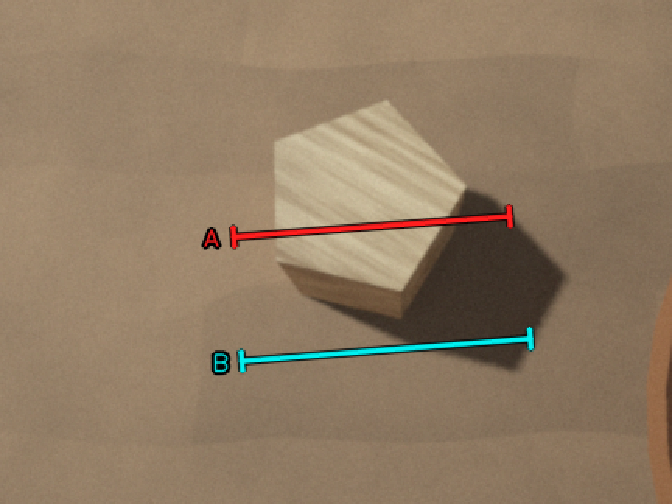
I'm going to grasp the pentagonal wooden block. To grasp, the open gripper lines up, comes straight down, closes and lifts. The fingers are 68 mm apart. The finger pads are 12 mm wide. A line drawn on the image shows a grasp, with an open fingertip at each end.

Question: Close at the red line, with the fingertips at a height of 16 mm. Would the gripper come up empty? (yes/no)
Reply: no
